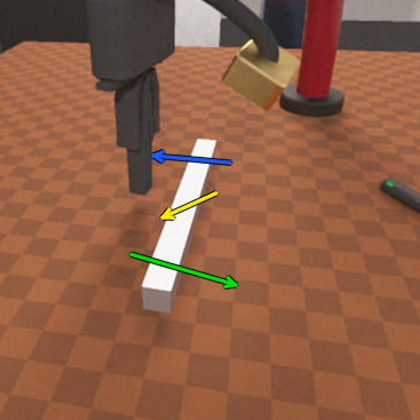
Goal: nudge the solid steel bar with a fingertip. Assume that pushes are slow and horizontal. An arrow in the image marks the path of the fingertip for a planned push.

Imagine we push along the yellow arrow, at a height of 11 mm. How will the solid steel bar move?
It slides along with almost no turn.
